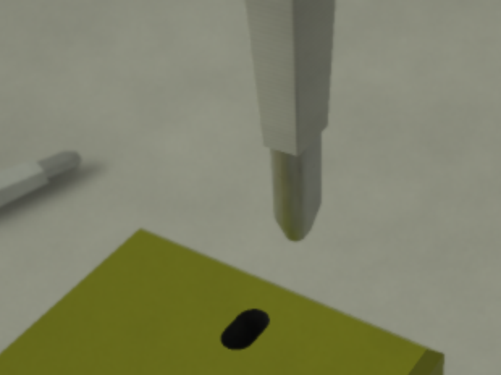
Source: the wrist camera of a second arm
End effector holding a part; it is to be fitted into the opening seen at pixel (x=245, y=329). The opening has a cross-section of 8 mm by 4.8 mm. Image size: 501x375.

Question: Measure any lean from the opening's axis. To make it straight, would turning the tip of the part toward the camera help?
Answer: No
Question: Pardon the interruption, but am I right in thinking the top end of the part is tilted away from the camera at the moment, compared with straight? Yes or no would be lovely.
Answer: Yes
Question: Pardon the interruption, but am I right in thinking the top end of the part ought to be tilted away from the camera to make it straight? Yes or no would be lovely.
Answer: No
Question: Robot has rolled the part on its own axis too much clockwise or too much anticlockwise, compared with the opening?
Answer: anticlockwise
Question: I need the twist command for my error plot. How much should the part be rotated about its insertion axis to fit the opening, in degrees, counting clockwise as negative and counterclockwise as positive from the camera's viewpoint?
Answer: -8.0°
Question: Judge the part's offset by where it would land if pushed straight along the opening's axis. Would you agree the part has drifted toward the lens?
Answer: Yes
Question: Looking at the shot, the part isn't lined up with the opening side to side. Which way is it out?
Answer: Right
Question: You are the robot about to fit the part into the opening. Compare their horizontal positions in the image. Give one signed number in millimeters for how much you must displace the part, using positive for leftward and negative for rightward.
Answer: +9.1 mm
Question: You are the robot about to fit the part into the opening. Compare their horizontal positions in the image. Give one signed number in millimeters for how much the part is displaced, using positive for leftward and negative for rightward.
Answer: -9.1 mm
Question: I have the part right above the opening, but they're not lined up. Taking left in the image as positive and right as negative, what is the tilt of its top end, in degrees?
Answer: -6.3°
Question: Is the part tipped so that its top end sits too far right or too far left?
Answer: right
